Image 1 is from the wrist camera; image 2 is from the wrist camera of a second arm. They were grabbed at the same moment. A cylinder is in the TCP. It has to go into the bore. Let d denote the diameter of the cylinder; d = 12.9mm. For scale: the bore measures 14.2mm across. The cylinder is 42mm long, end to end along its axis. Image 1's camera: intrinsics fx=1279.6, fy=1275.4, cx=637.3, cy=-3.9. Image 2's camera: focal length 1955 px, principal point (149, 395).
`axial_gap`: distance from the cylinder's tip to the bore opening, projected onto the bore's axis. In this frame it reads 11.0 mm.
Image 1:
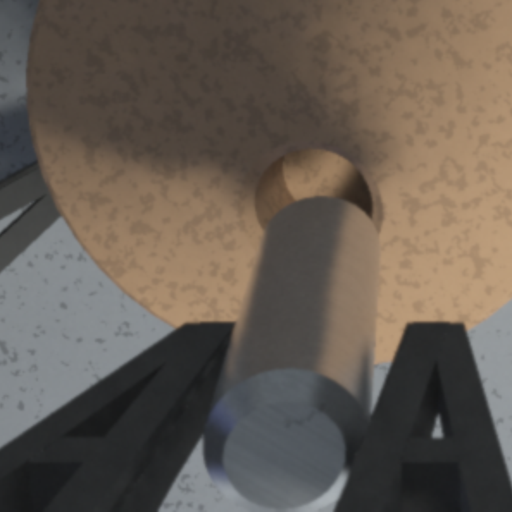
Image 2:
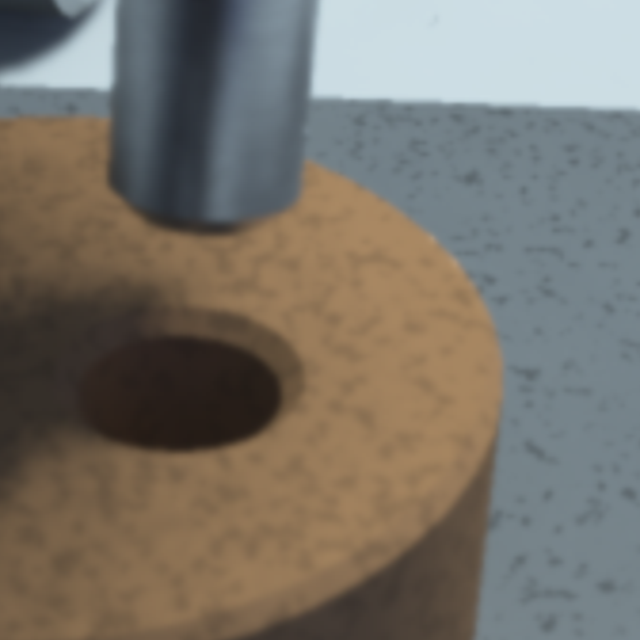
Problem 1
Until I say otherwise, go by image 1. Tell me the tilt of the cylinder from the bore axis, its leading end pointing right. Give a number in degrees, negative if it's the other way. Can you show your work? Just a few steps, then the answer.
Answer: Leading end at (321, 245)
30 mm back along its center line: (298, 378)
If it were straight, that would be at (238, 383)
The difference has a component of 58.8 px right
At about 11.44 px/mm, that's 58.8 / 11.44 = 5.1 mm
Its back end leans asin(5.1 / 30) = 10° that way, so its leading end points left
Answer: -10
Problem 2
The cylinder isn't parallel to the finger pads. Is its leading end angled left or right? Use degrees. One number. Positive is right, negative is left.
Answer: -10
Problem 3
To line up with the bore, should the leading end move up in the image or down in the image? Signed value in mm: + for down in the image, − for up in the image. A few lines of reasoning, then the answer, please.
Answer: Leading end at (321, 245), bore at (310, 209)
Gap along the axis ≈ 11.0 mm
Pushed straight in, it lands at (343, 208)
Its miss has a component of 1.3 px up in the image
Scale that way ≈ 7.94 px/mm
Offset = 1.3 / 7.94 = 0.2 mm
Answer: 0.2
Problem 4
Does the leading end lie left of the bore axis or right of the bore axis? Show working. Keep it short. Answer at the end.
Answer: Leading end at (321, 245), bore at (310, 209)
Gap along the axis ≈ 11.0 mm
Pushed straight in, it lands at (343, 208)
Its miss has a component of 33.1 px right
Scale that way ≈ 8.43 px/mm
Offset = 33.1 / 8.43 = 3.9 mm
Answer: Right
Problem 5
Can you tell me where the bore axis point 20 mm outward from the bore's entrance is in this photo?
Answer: (262, 281)
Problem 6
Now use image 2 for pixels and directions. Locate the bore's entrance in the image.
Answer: (179, 375)
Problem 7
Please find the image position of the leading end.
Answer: (202, 209)
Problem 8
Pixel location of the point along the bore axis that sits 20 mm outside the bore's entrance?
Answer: (177, 114)
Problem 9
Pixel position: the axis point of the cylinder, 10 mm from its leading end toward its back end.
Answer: (212, 64)
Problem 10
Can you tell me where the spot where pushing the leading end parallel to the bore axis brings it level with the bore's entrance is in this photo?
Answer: (201, 345)
